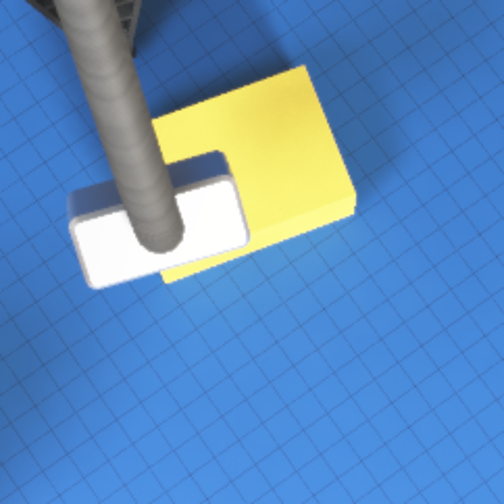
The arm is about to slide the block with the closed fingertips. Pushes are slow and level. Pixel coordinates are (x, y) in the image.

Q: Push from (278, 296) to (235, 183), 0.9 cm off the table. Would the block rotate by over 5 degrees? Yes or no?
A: No
